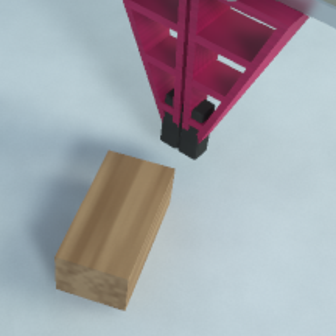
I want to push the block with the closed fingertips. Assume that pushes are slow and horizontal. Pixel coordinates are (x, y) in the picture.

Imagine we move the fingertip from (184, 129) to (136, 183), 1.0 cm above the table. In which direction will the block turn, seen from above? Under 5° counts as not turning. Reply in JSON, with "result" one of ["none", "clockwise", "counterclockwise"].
{"result": "none"}
